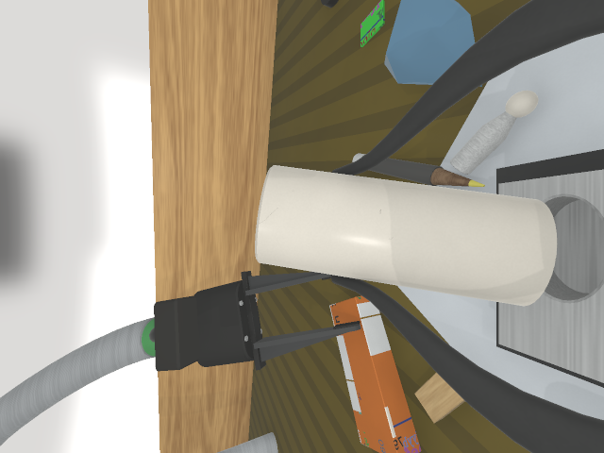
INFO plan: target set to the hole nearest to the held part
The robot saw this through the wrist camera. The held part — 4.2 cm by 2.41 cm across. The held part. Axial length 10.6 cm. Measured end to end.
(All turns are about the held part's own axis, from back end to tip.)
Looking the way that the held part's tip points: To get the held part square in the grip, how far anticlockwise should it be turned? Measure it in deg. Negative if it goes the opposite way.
-2
